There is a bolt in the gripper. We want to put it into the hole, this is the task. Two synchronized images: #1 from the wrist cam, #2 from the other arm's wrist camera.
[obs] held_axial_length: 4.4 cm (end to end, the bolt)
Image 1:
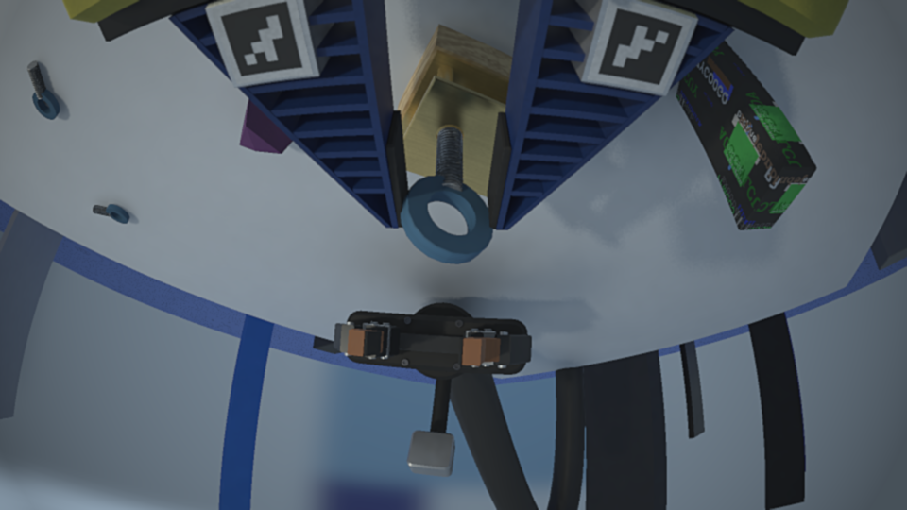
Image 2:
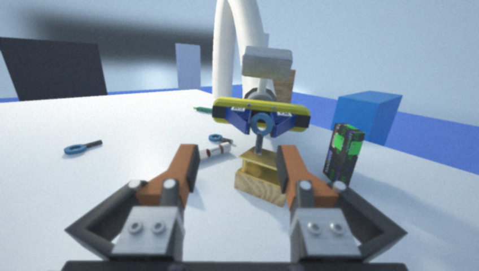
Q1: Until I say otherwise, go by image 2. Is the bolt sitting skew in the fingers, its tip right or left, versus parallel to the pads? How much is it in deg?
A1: 0°

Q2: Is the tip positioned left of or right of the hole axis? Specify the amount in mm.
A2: 0.0 mm
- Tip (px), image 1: (450, 136)
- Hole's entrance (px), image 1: (449, 135)
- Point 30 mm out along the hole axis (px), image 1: (448, 209)
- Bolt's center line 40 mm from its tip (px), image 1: (447, 242)
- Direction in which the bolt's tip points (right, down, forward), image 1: [0.01, -0.84, 0.55]
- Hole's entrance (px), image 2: (257, 153)
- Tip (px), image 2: (257, 152)
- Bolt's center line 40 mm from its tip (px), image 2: (262, 117)
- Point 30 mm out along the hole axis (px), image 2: (261, 127)
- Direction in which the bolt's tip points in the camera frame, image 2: [-0.09, 0.94, 0.32]
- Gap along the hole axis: 0.2 mm
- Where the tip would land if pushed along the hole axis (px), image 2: (257, 153)
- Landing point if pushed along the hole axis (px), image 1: (450, 135)
